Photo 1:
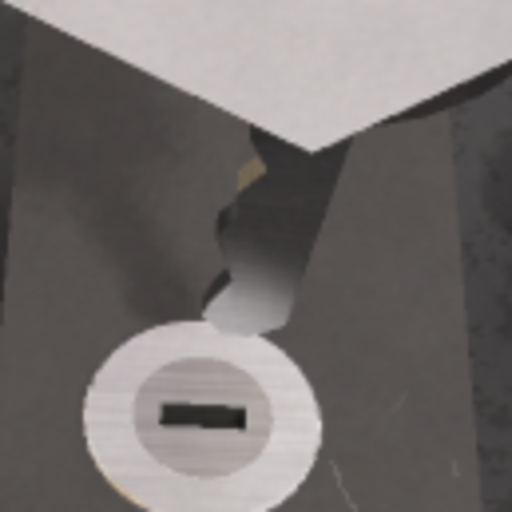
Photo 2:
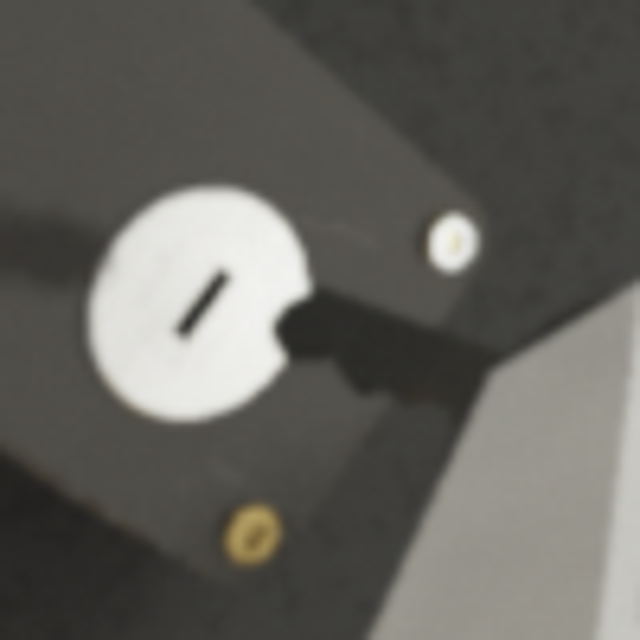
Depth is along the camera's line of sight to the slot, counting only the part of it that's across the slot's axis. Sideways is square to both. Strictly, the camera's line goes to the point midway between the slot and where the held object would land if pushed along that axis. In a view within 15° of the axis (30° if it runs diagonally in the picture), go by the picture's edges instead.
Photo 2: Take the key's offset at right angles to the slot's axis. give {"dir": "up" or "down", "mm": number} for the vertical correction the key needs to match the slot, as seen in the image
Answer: {"dir": "down", "mm": 1.2}

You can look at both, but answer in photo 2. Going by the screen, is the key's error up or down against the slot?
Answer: The error is up on the screen.

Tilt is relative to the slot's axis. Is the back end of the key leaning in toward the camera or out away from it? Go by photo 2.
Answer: away

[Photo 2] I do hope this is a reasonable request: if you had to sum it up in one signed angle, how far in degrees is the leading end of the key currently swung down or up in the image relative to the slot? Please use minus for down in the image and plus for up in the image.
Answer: +2°
